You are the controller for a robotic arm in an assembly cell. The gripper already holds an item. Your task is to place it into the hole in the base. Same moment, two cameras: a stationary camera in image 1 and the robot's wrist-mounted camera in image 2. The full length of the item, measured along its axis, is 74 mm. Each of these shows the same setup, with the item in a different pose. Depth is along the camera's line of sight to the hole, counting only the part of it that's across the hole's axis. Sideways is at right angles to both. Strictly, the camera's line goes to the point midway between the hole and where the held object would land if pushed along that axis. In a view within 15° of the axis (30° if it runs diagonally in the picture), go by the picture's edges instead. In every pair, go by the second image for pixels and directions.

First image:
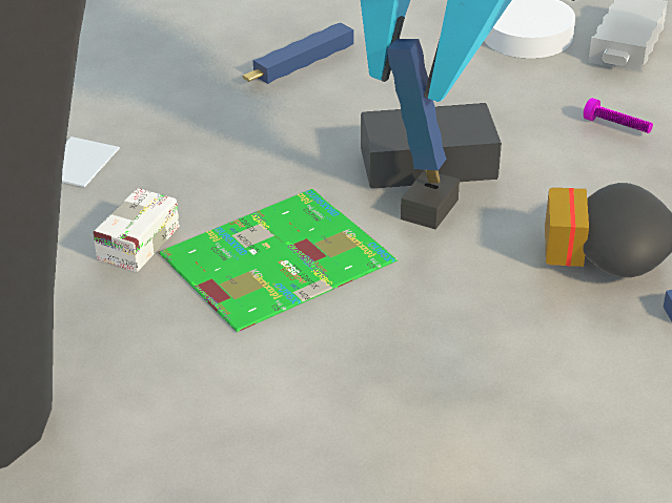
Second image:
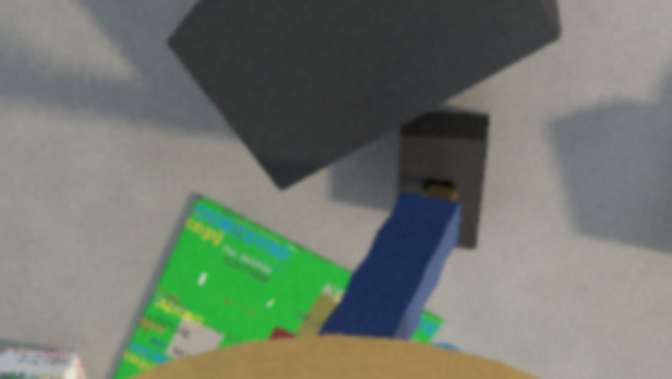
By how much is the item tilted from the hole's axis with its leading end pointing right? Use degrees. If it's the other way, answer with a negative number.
13

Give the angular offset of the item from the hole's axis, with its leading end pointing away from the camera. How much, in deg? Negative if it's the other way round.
-4
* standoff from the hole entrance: 0.25 cm

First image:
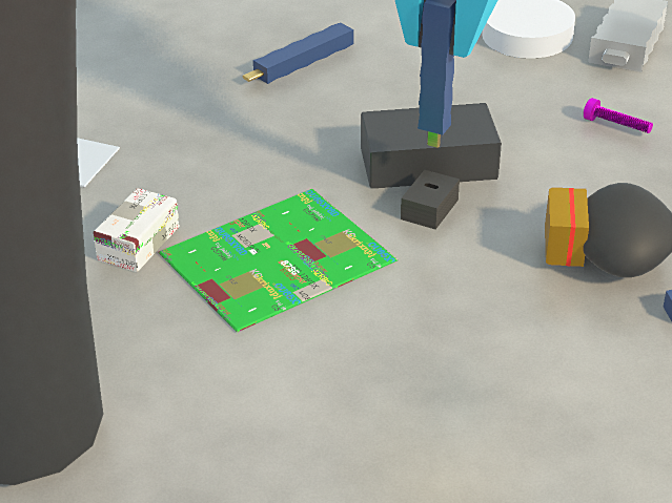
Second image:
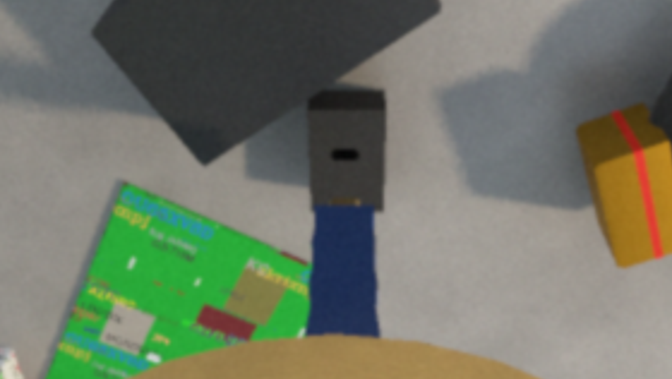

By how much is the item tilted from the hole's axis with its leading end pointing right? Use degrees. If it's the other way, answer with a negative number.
0

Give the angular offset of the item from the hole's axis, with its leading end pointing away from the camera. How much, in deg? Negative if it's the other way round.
0
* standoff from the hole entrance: 2.30 cm

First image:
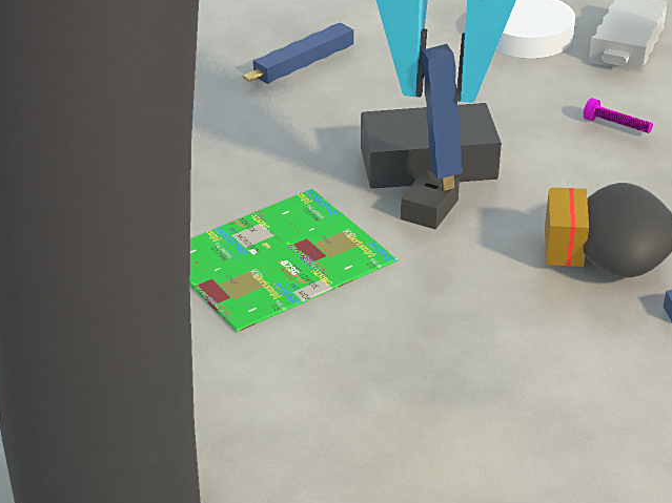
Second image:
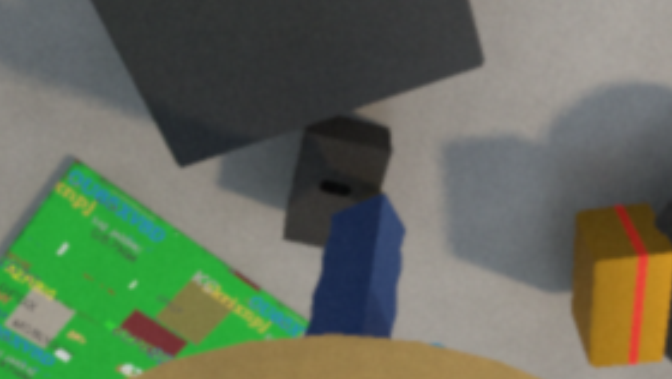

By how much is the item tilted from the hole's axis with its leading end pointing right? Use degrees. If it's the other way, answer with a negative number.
6

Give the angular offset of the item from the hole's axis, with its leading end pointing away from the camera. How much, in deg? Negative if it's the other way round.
-1
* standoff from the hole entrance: 0.09 cm

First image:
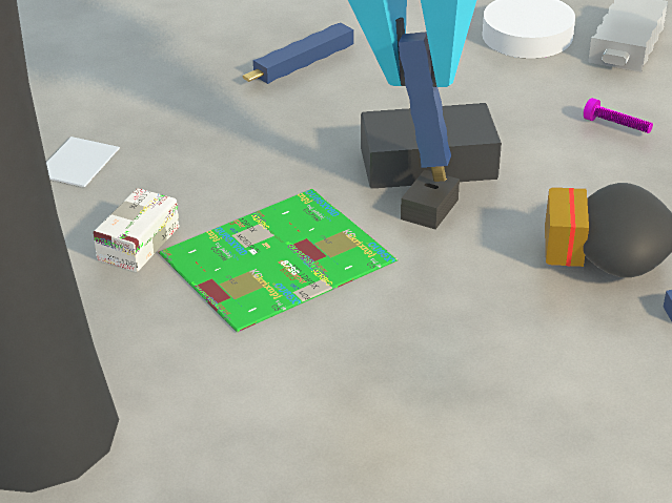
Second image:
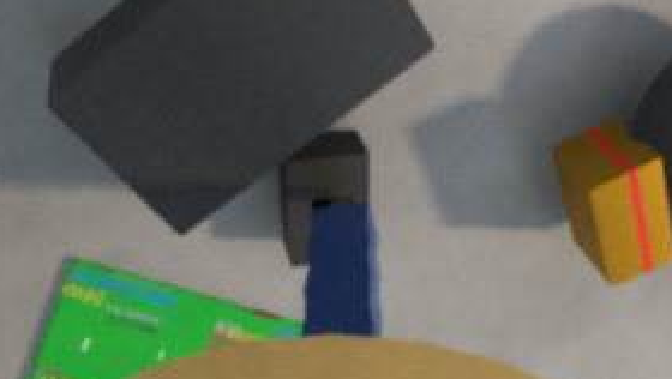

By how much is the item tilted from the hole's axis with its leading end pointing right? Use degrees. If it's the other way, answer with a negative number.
12

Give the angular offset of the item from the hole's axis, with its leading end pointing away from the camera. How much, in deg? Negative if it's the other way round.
5
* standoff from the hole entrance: 0.32 cm
